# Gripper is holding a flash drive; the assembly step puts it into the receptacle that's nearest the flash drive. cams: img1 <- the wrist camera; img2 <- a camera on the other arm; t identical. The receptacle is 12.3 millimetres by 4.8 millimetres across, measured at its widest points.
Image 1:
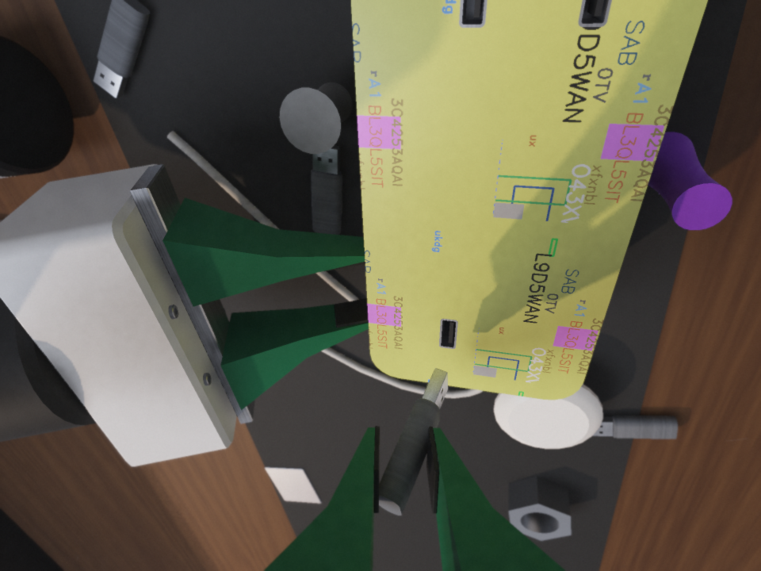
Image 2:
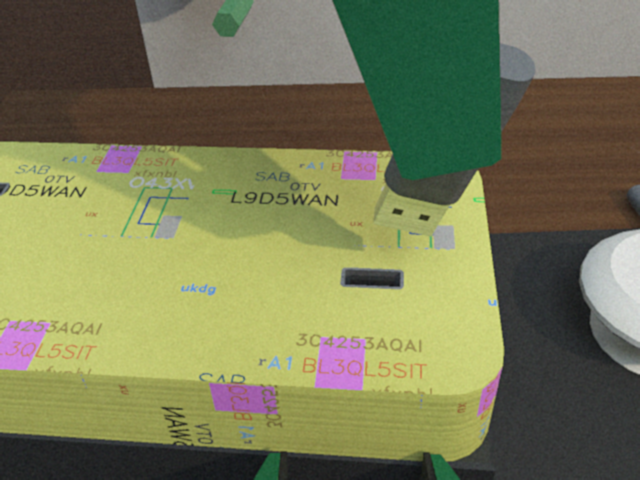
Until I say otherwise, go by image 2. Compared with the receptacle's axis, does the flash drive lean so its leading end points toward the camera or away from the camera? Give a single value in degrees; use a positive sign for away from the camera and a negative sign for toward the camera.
14

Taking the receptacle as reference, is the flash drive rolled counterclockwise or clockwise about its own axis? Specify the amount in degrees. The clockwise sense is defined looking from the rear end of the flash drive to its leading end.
0°

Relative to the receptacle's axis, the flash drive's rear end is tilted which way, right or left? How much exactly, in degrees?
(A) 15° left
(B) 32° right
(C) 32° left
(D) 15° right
D

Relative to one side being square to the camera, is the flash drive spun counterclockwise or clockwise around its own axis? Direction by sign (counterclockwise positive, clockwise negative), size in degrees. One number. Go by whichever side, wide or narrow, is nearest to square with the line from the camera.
19

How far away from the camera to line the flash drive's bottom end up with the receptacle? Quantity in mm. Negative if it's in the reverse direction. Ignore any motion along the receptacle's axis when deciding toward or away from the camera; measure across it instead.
0.2
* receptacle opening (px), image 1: [448, 334]
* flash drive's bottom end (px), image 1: [441, 378]
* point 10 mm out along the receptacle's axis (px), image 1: [445, 353]
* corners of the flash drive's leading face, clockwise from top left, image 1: [434, 367], [447, 371], [447, 389], [435, 385]
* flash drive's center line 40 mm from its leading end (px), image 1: [393, 494]
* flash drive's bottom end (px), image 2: [402, 222]
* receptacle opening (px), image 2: [372, 278]
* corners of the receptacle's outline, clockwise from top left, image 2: [344, 269], [400, 271], [400, 287], [343, 284]
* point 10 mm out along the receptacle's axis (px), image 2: [372, 243]
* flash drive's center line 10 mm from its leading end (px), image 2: [418, 192]
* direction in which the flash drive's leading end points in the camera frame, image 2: [-0.20, 0.54, 0.82]
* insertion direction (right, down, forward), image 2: [0.04, 0.75, 0.66]
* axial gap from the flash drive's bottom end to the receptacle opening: 16.3 mm
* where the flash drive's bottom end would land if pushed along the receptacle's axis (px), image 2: [399, 280]
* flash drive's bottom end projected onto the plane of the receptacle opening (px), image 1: [446, 346]
